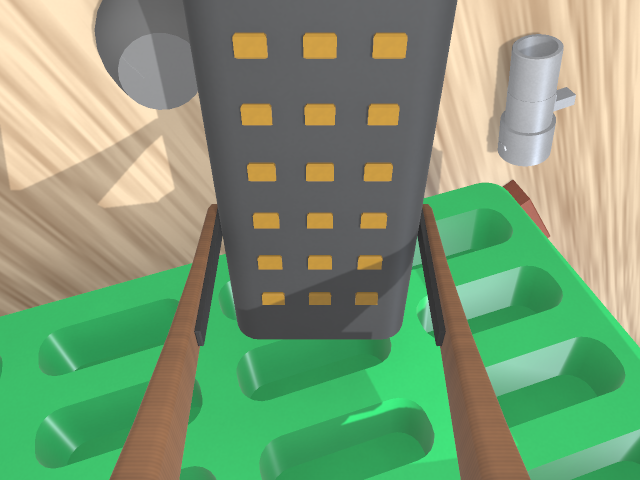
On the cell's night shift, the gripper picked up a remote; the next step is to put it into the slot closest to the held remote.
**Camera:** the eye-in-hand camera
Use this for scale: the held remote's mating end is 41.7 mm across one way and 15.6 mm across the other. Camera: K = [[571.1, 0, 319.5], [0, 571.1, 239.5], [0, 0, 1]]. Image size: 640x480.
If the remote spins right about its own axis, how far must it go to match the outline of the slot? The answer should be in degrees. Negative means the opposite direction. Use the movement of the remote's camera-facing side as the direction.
17
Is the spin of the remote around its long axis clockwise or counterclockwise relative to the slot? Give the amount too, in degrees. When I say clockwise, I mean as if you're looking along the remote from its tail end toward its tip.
clockwise, 17°
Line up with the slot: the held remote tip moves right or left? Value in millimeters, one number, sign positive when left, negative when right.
3
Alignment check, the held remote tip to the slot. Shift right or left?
left
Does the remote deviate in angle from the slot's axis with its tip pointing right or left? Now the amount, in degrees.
left, 5°
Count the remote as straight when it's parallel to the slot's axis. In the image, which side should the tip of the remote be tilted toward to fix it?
Right
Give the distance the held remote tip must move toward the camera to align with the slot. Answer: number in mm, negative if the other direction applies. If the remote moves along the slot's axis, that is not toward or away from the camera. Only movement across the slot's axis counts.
2
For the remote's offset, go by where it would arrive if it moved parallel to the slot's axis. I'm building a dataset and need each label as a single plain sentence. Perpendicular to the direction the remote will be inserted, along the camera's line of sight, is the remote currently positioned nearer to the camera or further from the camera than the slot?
It is positioned further from the camera.
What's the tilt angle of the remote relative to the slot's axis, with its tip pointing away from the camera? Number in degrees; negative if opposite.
-1
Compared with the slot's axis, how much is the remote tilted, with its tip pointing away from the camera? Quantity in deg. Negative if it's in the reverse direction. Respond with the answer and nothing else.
-1
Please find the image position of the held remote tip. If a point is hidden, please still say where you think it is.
(319, 316)
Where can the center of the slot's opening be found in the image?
(314, 356)
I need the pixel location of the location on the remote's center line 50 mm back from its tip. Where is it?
(319, 158)
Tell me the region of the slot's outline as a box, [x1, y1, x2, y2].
[237, 316, 391, 400]
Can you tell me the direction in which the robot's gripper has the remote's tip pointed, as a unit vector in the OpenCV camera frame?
[0.00, 0.70, 0.71]
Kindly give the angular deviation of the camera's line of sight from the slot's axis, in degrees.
32°
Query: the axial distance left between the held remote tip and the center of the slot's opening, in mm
16 mm
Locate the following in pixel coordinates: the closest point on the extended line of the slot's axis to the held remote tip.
(309, 323)
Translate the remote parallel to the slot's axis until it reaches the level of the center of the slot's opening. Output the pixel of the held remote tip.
(324, 349)
